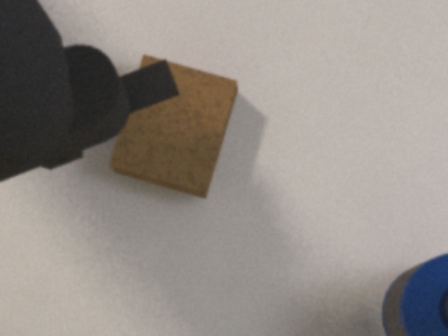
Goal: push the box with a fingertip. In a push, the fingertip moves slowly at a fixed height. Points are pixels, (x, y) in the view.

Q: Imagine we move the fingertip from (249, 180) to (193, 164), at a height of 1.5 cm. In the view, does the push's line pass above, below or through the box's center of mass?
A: Below it

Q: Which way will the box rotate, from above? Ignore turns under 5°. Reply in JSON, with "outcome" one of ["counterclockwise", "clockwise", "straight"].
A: {"outcome": "clockwise"}
